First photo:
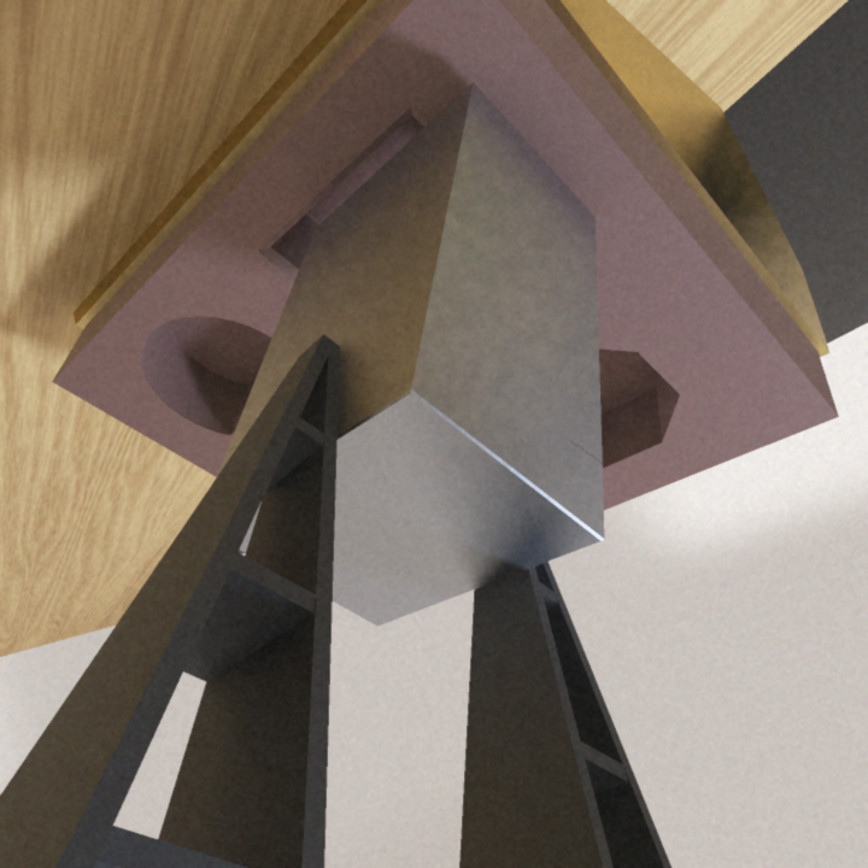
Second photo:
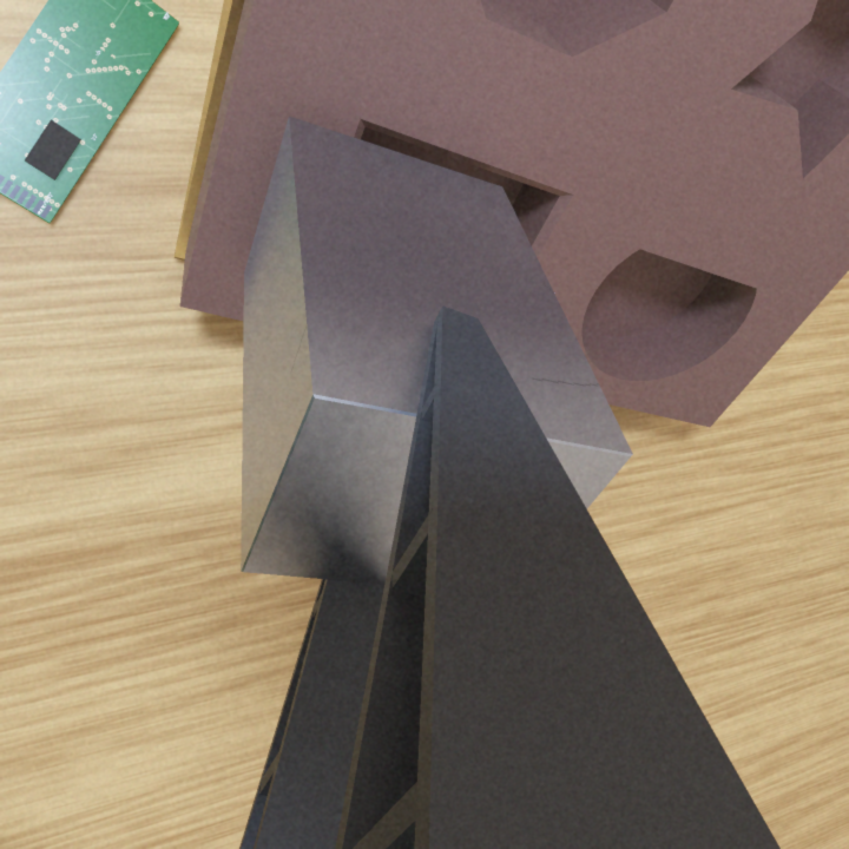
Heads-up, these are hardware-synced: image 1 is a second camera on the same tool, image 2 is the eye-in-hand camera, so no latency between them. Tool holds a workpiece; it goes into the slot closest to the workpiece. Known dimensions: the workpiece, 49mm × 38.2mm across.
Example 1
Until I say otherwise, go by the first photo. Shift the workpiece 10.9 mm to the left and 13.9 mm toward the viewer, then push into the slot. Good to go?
No. That move goes the wrong way. Shift the workpiece 10.9 mm to the left and 13.9 mm away from the viewer. Then guide it straight in.
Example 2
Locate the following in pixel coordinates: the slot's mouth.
(397, 248)
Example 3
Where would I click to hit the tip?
(451, 221)
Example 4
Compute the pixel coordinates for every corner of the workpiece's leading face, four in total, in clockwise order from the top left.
(316, 227), (473, 81), (595, 216), (434, 327)
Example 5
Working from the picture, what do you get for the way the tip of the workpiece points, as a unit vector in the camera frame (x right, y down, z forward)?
[0.12, -0.75, 0.65]
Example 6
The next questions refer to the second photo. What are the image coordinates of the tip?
(371, 229)
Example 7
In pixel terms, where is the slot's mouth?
(435, 241)
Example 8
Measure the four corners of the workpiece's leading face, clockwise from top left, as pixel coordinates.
(288, 115), (502, 186), (435, 318), (244, 271)
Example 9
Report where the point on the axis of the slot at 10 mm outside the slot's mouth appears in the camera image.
(442, 263)
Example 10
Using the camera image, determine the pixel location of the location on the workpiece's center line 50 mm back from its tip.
(402, 373)
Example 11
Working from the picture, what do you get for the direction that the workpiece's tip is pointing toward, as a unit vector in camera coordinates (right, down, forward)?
[-0.16, -0.70, 0.69]
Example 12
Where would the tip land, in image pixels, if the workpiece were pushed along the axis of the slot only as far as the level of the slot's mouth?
(368, 218)
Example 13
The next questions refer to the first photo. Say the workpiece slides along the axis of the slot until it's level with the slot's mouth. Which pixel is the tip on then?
(453, 208)
